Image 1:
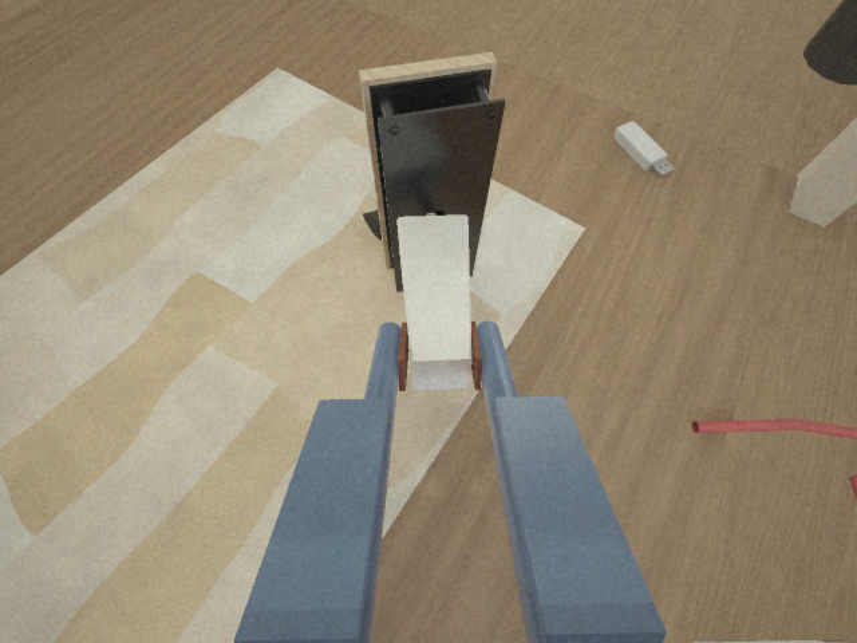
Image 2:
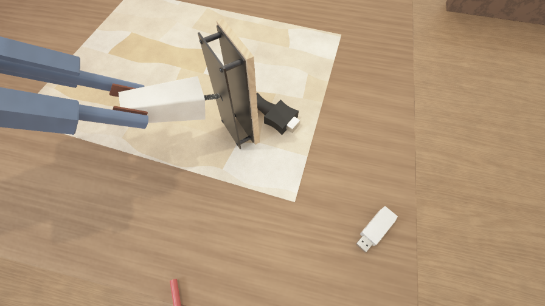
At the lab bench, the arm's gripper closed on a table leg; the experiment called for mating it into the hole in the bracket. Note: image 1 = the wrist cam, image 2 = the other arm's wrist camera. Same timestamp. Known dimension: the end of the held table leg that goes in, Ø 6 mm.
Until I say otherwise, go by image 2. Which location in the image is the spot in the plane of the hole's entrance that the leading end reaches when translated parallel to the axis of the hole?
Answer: (219, 95)
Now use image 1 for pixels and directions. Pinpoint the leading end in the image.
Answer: (431, 216)
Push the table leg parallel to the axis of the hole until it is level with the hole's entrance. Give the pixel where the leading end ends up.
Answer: (430, 215)
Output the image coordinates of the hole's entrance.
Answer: (438, 214)
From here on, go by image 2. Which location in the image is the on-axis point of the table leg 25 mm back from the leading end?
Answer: (194, 99)
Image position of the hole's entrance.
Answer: (221, 98)
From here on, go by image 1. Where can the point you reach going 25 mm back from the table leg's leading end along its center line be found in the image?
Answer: (433, 252)
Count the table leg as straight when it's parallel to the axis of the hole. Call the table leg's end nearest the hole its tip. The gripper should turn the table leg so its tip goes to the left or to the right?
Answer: So the tip goes to the left.
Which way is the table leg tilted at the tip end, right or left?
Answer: Right
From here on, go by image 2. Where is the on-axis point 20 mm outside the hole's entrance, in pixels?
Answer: (203, 106)
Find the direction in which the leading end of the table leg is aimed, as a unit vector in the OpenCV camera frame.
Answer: [0.92, -0.20, 0.33]
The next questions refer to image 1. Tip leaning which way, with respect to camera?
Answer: Away from the camera.
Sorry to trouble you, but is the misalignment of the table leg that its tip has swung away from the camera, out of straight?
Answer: Yes
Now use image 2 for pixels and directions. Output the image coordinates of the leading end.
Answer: (219, 95)
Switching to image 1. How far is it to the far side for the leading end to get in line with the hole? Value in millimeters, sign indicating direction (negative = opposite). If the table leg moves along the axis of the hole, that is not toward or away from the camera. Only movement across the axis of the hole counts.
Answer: 1.1
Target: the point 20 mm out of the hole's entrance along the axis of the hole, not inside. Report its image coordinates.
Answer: (449, 246)
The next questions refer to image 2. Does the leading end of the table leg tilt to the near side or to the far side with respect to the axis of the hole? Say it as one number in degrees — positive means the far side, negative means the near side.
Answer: 1.3
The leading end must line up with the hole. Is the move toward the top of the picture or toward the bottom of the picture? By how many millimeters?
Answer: 3.3 mm down
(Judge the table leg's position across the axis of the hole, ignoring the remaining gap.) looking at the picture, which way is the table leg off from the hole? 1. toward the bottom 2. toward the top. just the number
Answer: 2
